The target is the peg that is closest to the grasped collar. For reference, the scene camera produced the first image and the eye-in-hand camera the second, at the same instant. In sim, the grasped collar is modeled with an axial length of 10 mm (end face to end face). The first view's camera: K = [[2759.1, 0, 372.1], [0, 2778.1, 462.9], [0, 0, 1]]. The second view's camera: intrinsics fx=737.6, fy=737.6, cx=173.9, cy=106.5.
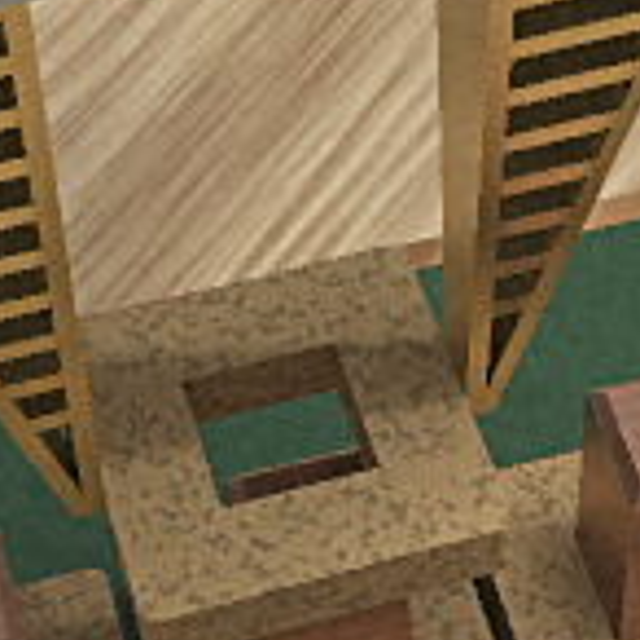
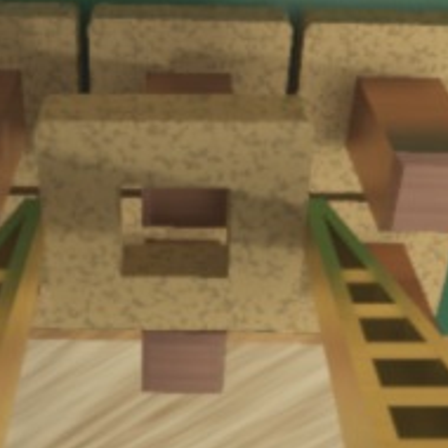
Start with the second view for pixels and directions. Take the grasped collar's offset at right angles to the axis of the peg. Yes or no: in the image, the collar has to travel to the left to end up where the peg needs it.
No

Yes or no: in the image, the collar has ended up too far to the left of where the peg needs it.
Yes

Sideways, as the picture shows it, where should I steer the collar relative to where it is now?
Further right

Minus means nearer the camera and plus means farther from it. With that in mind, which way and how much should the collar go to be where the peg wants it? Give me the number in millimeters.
+3.4 mm

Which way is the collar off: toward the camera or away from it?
Toward the camera, 3.4 mm.

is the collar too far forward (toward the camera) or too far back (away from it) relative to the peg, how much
too far forward, 3.4 mm
